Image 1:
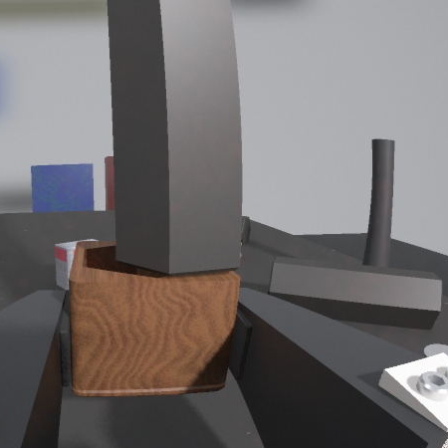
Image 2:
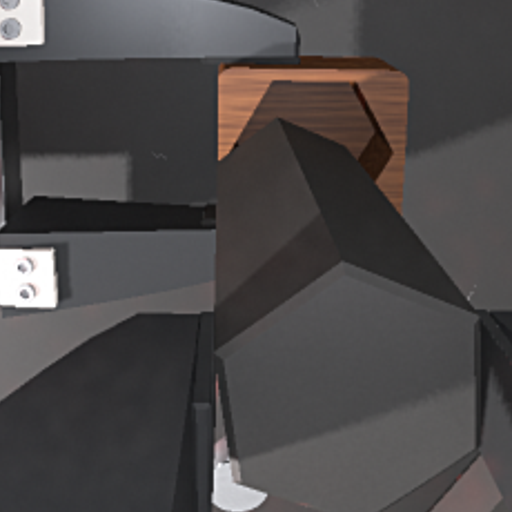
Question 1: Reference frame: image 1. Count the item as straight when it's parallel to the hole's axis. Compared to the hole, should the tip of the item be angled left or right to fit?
Left.
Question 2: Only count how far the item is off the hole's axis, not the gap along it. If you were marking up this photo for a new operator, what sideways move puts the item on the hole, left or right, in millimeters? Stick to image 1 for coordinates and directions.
Left, 11.0 mm
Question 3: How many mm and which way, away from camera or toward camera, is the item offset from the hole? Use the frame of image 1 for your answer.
5.1 mm toward the camera.
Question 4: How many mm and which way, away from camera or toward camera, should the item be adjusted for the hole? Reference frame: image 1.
5.1 mm away from the camera.
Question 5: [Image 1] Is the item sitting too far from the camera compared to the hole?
No
